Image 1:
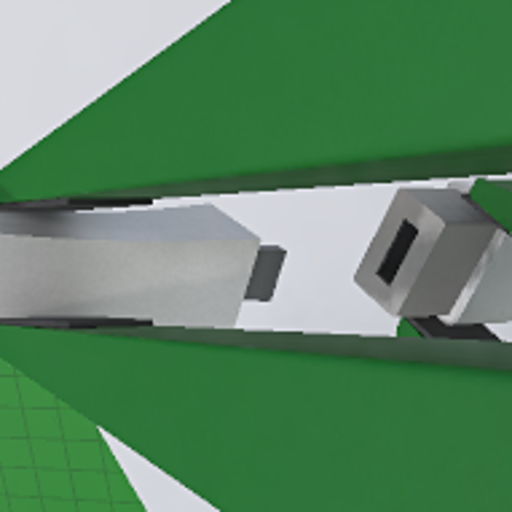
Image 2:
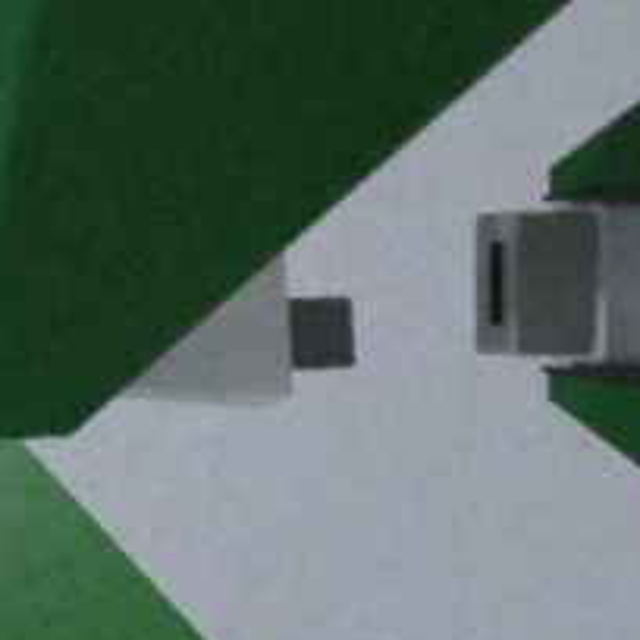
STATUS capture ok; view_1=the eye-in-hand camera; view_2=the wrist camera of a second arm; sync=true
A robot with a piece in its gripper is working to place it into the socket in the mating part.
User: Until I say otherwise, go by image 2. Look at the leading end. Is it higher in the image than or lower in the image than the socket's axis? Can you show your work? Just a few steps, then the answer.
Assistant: Leading end at (351, 333), socket at (496, 283)
Gap along the axis ≈ 18.1 mm
Pushed straight in, it lands at (482, 331)
Its miss has a component of 47.5 px toward the bottom of the picture
Scale that way ≈ 7.98 px/mm
Offset = 47.5 / 7.98 = 6.0 mm
=> Lower
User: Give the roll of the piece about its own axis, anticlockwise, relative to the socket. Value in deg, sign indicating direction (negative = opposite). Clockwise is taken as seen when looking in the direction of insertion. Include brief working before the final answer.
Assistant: Across its leading end, its midline runs from (349, 299) to (353, 366)
Matched to the socket, that would run from (351, 299) to (351, 366)
So it's rolled about 10° anticlockwise
=> +10
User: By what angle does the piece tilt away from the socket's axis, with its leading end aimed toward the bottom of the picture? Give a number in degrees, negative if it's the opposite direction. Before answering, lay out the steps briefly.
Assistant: Leading end at (351, 333)
10 mm back along its center line: (272, 334)
If it were straight, that would be at (275, 333)
The difference has a component of 0.4 px toward the bottom of the picture
At about 8.34 px/mm, that's 0.4 / 8.34 = 0.0 mm
Its tail end leans asin(0.0 / 10) = 0° that way
=> 0
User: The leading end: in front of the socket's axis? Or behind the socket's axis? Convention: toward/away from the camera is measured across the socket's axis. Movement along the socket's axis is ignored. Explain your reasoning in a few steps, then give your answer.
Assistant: Image 2: leading end at (351, 333), socket at (496, 283)
Image 1: leading end at (276, 273), socket at (397, 252)
Let g be the gap along the axis, d the offset away from image 2's camera, and s the offset downward in image 2
s ≈ 5.9 mm
In image 2 it looks 17.5 mm out along the axis: 0.88 g + 0.48 d - 0.01 s = 17.5
In image 1 it looks 3.1 mm across the axis (down is positive): -0.54 d + 0.84 s = 3.1
Solving: g = 18.1 mm, d = 3.4 mm
=> Behind
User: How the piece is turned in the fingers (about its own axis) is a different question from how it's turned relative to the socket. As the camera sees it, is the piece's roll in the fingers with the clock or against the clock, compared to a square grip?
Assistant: with the clock
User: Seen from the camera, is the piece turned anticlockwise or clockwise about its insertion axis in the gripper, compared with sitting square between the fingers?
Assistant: Clockwise
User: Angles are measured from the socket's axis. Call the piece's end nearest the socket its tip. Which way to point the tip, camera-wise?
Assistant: Away from the camera.
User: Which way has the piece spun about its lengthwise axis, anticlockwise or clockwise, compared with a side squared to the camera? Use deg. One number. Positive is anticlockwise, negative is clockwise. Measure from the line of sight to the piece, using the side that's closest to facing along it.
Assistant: +8
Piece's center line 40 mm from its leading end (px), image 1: (43, 264)
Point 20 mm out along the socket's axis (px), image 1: (294, 253)
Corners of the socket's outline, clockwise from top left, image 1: (404, 220), (417, 230), (389, 284), (377, 273)
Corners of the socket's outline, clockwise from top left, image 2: (490, 244), (502, 244), (501, 323), (490, 323)
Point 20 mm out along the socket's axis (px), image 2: (348, 283)
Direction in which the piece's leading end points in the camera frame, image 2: [0.95, -0.01, 0.30]
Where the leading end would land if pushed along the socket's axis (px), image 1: (366, 272)
